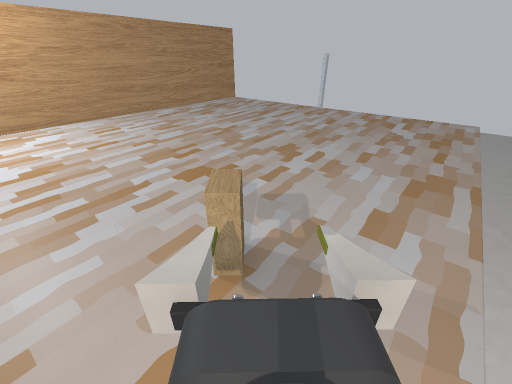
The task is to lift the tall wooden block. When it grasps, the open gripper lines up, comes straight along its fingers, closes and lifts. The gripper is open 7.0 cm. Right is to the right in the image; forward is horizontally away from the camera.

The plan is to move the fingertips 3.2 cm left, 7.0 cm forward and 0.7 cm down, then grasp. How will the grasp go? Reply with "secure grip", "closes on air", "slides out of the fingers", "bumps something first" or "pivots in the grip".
secure grip

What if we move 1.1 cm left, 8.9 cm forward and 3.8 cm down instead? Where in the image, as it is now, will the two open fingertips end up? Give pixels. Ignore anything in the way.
(221, 206) and (285, 205)

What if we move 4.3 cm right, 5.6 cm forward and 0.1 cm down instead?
(274, 191) and (351, 190)
